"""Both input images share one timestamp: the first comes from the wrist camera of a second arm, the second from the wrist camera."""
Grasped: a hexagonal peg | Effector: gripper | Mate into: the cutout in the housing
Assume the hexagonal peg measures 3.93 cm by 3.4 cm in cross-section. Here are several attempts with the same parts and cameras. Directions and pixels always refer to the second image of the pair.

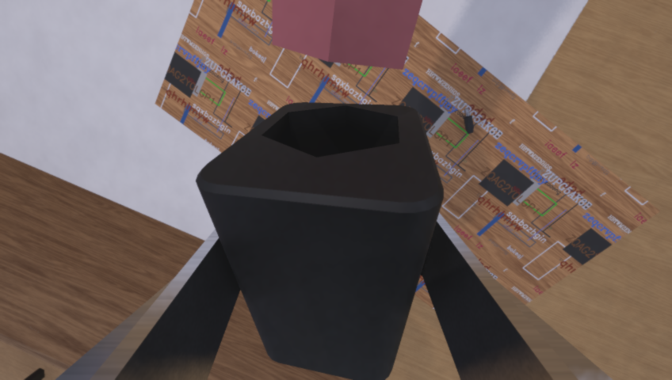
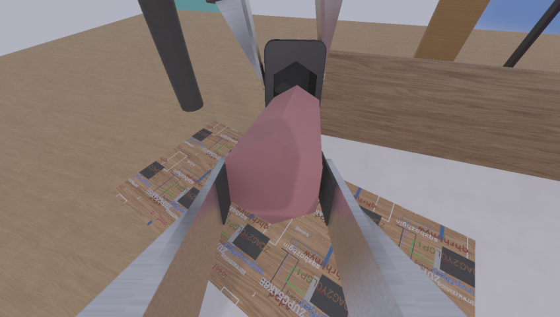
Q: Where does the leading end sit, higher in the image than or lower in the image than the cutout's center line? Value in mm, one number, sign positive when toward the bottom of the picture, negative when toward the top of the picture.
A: 14.6

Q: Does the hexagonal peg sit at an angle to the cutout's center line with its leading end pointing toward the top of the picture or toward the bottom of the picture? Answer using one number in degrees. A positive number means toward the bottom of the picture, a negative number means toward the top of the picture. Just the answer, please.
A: 0
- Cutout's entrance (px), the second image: (294, 88)
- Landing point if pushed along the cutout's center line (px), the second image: (293, 106)
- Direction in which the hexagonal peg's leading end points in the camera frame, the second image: [0.16, -0.49, 0.86]

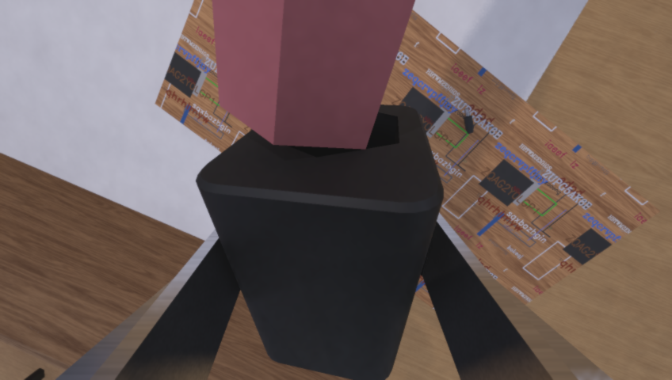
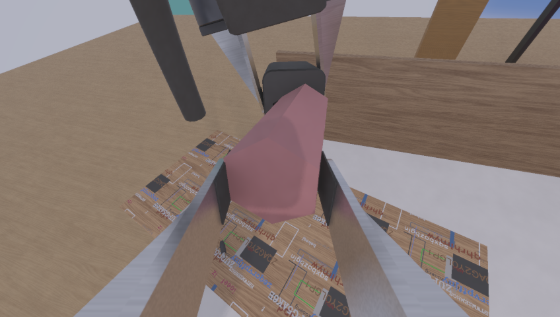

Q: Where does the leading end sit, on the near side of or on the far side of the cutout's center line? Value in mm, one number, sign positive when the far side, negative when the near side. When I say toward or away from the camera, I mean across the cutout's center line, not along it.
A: -2.6
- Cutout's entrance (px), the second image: (294, 115)
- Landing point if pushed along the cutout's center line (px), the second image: (303, 108)
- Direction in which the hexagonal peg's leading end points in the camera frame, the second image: [0.24, -0.50, 0.83]

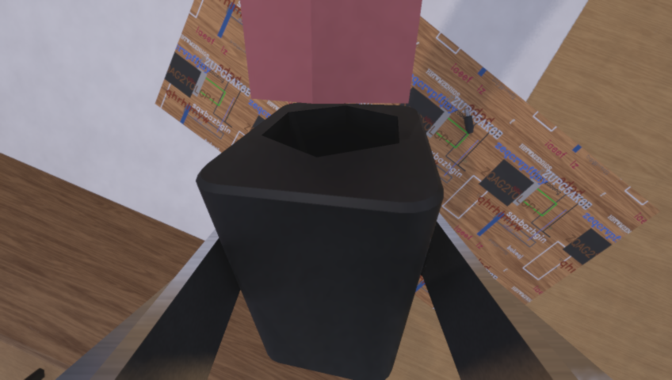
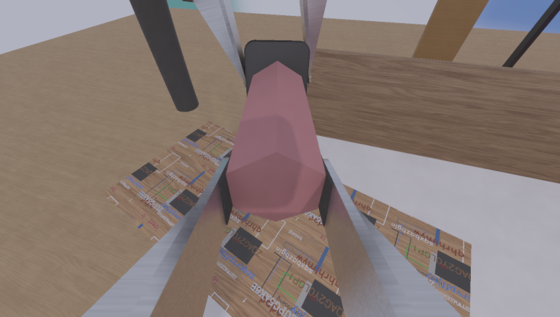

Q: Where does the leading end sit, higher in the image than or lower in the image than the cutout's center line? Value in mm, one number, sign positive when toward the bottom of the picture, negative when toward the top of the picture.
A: -2.6

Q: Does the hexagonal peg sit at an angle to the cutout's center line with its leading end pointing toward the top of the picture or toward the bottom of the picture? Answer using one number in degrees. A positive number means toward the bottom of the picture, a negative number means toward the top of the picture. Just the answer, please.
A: -11
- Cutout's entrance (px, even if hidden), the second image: (277, 91)
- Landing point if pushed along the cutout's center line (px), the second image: (277, 87)
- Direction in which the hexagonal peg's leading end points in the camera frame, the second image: [0.00, -0.66, 0.75]
